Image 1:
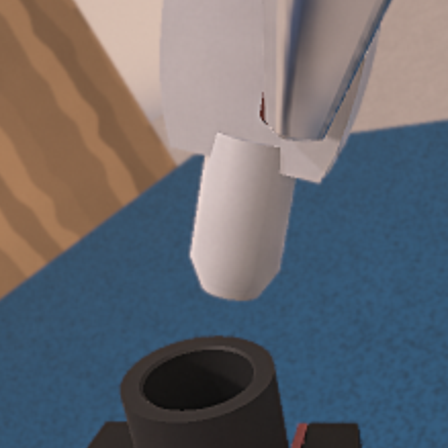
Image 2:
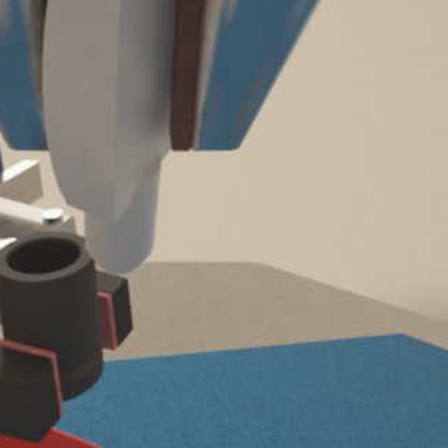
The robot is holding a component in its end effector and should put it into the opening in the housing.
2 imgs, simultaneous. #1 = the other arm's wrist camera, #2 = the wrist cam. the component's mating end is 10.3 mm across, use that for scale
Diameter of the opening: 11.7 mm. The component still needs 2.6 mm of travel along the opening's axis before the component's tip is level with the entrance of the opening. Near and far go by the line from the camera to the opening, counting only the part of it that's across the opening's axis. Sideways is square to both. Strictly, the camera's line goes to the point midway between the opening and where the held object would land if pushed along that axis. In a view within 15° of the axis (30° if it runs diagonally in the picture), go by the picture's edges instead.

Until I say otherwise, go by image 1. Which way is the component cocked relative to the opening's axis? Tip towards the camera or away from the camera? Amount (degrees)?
8° towards
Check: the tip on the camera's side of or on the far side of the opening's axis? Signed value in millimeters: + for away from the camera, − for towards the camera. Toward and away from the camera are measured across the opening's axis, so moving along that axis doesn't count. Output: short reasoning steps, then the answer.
Image 1: tip at (230, 289), opening at (198, 376)
Image 2: tip at (118, 257), opening at (43, 254)
Let g be the gap along the axis, d the offset away from image 1's camera, and s the offset to the right in image 1
s ≈ 5.4 mm
In image 1 it looks 9.3 mm out along the axis: 0.84 g + 0.55 d - 0.01 s = 9.3
In image 2 it looks 11.0 mm across the axis (right is positive): 0.96 d - 0.29 s = 11.0
Solving: g = 2.6 mm, d = 13.1 mm
Answer: +13.1
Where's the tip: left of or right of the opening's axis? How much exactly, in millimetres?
5.4 mm right
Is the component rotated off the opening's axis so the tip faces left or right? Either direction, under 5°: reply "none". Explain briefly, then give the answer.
Tip at (230, 289)
20 mm back along its center line: (258, 125)
If it were straight, that would be at (200, 131)
The difference has a component of 59.0 px right
At about 9.3 px/mm, that's 59.0 / 9.3 = 6.3 mm
Its rear end leans asin(6.3 / 20) = 18° that way, so its tip points left
Answer: Left
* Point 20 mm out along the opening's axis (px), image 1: (161, 211)
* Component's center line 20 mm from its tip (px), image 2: (122, 153)
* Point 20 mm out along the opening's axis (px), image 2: (30, 137)
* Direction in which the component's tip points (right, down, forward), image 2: [-0.03, 0.79, 0.61]
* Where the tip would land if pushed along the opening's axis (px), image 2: (119, 272)
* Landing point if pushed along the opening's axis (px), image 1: (234, 308)
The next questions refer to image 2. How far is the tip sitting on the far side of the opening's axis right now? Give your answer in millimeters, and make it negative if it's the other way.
-8.3
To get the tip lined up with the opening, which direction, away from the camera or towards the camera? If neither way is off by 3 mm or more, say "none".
Away
